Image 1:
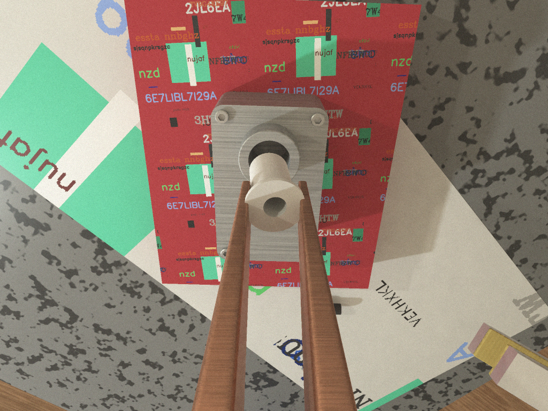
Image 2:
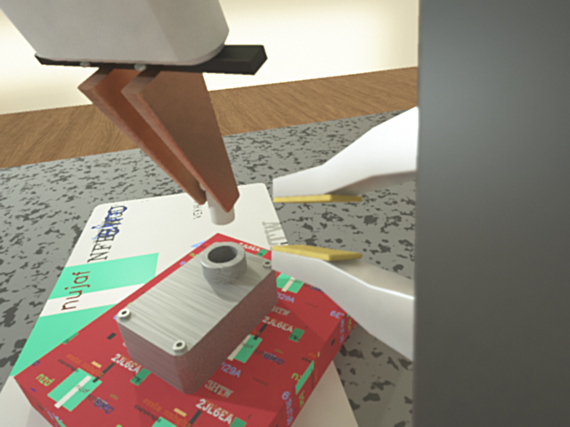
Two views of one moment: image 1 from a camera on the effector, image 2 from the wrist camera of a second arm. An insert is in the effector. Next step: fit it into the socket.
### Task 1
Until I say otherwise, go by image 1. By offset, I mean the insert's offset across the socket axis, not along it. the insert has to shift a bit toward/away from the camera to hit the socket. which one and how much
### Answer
away, 5.3 mm
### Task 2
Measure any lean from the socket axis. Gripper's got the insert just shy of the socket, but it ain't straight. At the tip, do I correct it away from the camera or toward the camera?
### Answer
Away
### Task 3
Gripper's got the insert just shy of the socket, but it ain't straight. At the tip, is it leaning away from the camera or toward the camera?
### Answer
Toward
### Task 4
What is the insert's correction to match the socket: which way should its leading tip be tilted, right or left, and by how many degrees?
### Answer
Right, 5 degrees
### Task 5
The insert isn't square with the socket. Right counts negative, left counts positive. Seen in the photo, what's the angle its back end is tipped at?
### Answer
-5°
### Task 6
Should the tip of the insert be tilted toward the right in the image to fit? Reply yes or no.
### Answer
yes
